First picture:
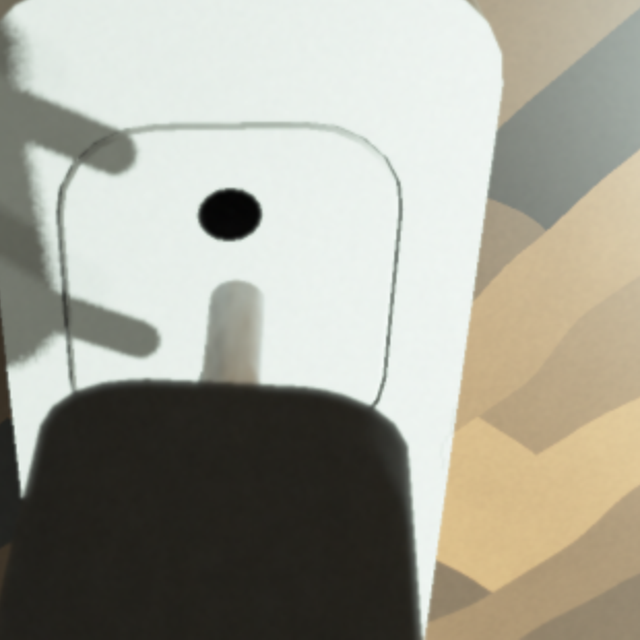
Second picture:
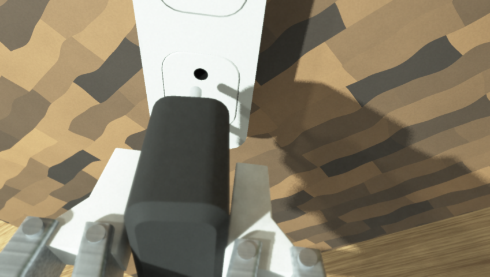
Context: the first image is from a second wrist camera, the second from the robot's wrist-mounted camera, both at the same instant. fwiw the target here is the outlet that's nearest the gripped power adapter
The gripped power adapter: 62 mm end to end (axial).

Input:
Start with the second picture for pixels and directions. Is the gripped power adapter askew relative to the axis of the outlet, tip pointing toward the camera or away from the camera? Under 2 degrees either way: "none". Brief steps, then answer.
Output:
Tip at (195, 111)
50 mm back along its center line: (182, 221)
If it were straight, that would be at (165, 228)
The difference has a component of 9.1 px toward the camera
At about 1.73 px/mm, that's 9.1 / 1.73 = 5.3 mm
Its tail end leans asin(5.3 / 50) = 6° that way, so its tip points away from the camera
=> away
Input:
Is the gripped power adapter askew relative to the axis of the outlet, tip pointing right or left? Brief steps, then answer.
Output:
Tip at (195, 111)
50 mm back along its center line: (182, 221)
If it were straight, that would be at (165, 228)
The difference has a component of 14.5 px right
At about 3.61 px/mm, that's 14.5 / 3.61 = 4.0 mm
Its tail end leans asin(4.0 / 50) = 5° that way, so its tip points left
=> left
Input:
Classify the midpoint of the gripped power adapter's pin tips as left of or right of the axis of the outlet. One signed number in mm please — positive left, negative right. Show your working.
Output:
Tip at (195, 111), outlet at (200, 93)
Gap along the axis ≈ 10.5 mm
Pushed straight in, it lands at (200, 93)
Its miss has a component of 0.4 px left
Scale that way ≈ 2.52 px/mm
Offset = 0.4 / 2.52 = 0.2 mm
=> 0.2
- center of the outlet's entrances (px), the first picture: (229, 301)
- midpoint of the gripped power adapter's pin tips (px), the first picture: (236, 379)
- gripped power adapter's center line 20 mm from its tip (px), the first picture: (221, 588)
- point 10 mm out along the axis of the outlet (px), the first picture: (234, 375)
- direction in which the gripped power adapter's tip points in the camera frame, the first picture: [0.07, -0.60, 0.80]
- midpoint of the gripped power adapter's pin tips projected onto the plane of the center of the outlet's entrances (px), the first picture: (231, 301)
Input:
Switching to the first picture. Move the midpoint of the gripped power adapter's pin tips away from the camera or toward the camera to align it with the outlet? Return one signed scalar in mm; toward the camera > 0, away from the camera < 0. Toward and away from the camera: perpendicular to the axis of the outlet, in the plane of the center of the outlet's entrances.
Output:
0.0
